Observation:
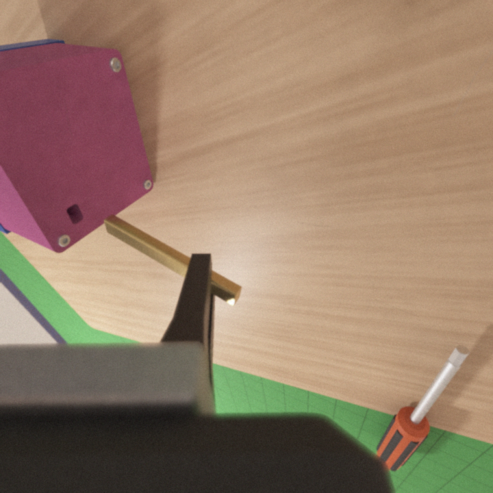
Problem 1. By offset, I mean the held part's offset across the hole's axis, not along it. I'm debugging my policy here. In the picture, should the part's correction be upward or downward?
Downward

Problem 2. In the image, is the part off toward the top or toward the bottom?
Top

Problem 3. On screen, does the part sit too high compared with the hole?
Yes

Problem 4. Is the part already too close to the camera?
Yes

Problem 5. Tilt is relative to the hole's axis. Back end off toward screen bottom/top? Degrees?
Toward screen bottom, 7°

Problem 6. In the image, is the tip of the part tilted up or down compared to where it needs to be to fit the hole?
up

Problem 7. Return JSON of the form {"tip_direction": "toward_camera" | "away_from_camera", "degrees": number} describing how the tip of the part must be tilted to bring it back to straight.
{"tip_direction": "away_from_camera", "degrees": 7}
